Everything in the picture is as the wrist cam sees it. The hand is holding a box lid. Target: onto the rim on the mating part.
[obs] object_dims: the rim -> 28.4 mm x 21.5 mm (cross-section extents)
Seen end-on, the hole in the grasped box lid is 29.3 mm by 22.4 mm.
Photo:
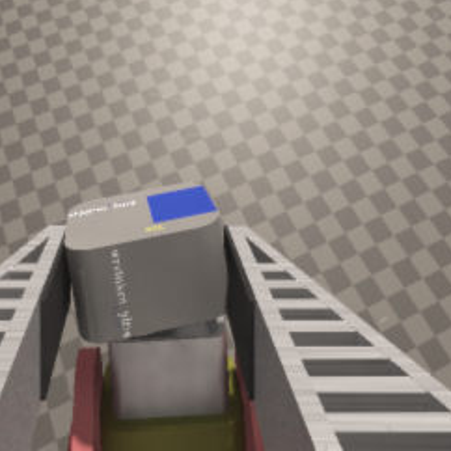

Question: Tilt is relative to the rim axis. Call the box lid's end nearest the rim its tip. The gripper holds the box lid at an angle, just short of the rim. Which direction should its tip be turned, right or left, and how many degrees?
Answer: Left, 5 degrees
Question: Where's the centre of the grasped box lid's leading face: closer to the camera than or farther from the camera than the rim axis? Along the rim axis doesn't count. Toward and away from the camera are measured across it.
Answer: closer
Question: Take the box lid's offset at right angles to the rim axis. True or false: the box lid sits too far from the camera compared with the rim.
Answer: False
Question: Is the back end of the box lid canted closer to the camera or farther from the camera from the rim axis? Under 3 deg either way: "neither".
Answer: neither
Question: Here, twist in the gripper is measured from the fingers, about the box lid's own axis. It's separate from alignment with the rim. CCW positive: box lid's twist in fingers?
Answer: +6°
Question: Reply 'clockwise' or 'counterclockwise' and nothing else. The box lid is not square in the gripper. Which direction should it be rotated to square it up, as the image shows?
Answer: clockwise
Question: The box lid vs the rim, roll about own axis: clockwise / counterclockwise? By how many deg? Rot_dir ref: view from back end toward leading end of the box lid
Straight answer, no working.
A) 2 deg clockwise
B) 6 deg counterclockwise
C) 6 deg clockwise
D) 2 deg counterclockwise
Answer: B
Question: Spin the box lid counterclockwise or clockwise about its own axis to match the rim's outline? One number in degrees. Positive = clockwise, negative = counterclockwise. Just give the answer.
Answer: 6
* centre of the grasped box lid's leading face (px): [152, 296]
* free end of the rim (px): [165, 313]
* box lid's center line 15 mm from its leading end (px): [142, 233]
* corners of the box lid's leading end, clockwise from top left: [81, 281], [211, 254], [238, 314], [78, 350]
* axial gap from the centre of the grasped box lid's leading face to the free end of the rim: 10.9 mm
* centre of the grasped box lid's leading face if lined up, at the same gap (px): [163, 270]
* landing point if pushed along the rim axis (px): [155, 343]
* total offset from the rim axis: 12.0 mm
